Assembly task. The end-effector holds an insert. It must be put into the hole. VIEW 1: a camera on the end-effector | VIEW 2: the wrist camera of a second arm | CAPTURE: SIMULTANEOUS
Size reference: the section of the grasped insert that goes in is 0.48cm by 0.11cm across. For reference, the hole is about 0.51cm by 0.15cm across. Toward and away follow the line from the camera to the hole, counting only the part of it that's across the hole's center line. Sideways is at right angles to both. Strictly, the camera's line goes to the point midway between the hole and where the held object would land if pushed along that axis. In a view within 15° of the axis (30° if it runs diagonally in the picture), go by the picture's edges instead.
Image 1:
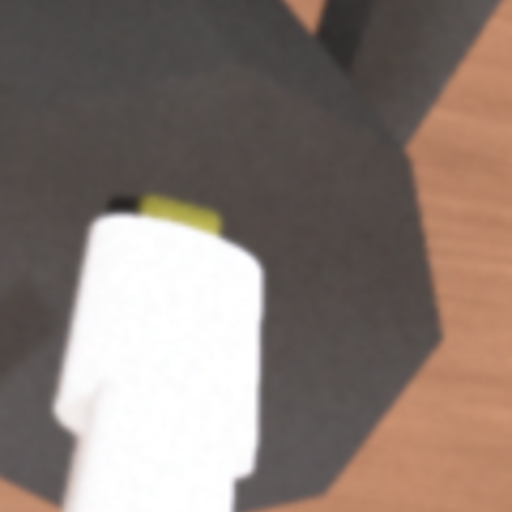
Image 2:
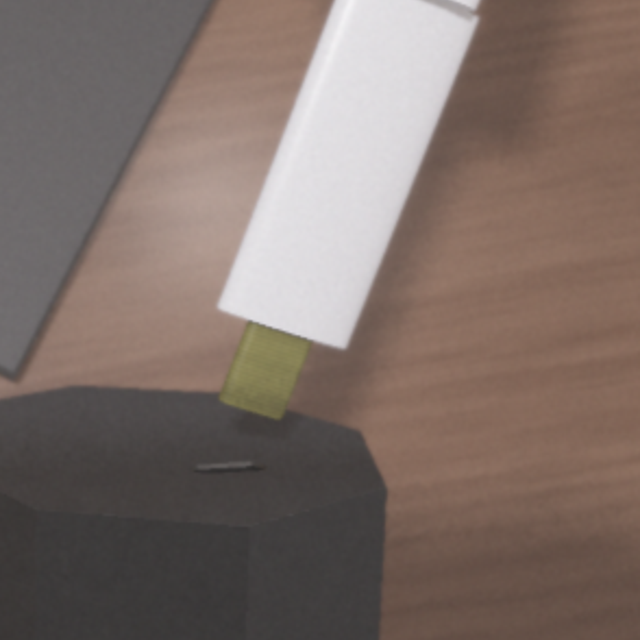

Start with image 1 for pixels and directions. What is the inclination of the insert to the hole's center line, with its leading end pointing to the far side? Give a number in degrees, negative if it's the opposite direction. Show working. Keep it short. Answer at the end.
Leading end at (179, 211)
30 mm back along its center line: (152, 442)
If it were straight, that would be at (348, 506)
The difference has a component of 122.5 px to the near side
At about 17.46 px/mm, that's 122.5 / 17.46 = 7.0 mm
Its rear end leans asin(7.0 / 30) = 13° that way, so its leading end points to the far side
So: 13
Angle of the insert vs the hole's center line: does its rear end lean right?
no
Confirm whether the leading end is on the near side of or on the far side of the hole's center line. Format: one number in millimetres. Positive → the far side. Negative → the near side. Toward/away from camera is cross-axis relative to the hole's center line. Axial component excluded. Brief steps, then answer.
Image 1: leading end at (179, 211), hole at (147, 212)
Image 2: leading end at (249, 409), hole at (229, 467)
Let g be the gap along the axis, d the offset away from image 1's camera, and s the offset to the right in image 1
s ≈ 1.7 mm
In image 1 it looks 0.8 mm out along the axis: 0.53 g + 0.85 d - 0.01 s = 0.8
In image 2 it looks 4.1 mm out along the axis: 0.95 g + 0.14 d - 0.28 s = 4.1
Solving: g = 5.1 mm, d = -2.2 mm
So: -2.2
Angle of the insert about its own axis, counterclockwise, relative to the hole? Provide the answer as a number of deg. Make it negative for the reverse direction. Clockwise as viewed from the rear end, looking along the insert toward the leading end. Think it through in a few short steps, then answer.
Across its leading end, its midline runs from (140, 200) to (218, 222)
Matched to the hole, that would run from (139, 201) to (218, 221)
So it's rolled about 2° clockwise
So: -2
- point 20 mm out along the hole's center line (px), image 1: (243, 387)
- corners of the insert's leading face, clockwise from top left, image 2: (215, 397), (276, 416), (284, 421), (221, 402)
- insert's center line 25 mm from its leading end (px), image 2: (387, 59)
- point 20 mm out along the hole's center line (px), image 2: (238, 189)
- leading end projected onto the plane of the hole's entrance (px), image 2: (247, 480)
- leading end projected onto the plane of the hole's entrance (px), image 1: (156, 172)
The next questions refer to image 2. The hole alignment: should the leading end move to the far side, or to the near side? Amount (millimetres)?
far side, 2.5 mm
